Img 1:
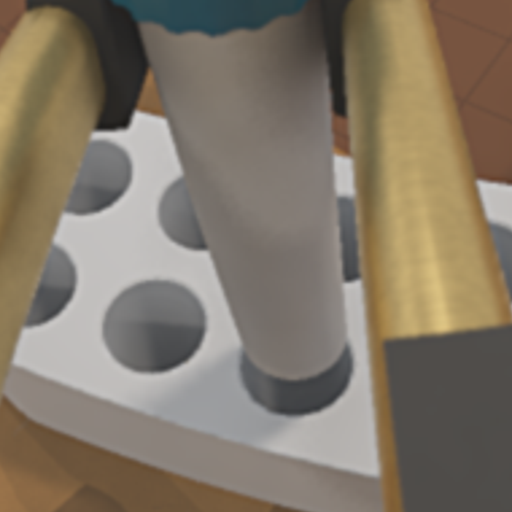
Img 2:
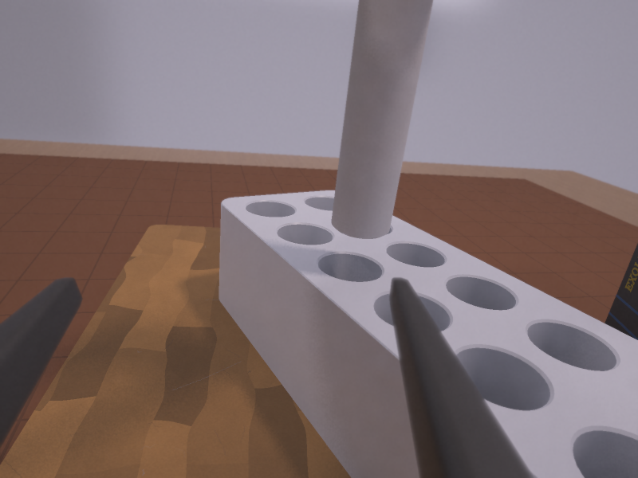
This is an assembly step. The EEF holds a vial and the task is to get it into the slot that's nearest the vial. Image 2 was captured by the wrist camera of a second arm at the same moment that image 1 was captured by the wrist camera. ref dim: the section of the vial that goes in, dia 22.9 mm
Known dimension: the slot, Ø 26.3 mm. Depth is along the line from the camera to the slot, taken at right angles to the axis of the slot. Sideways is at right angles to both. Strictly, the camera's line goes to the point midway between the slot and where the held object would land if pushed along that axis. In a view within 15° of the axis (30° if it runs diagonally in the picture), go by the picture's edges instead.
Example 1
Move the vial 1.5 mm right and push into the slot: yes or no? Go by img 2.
No. That move goes the wrong way. Tilt the vial's top 4° away from the camera, pivoting on its lower end. Move the vial 1.5 mm left. Then guide it straight in.
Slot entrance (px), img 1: (295, 363)
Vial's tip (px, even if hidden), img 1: (293, 332)
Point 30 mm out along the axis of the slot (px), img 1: (277, 307)
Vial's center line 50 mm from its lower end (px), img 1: (270, 222)
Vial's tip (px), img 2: (360, 227)
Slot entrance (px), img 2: (350, 265)
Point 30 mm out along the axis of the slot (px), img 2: (360, 195)
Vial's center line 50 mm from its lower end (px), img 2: (380, 94)
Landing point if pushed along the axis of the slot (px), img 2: (354, 266)
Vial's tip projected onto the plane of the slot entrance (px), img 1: (303, 362)

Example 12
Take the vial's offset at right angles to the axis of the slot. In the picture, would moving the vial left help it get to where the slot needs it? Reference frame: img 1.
Yes
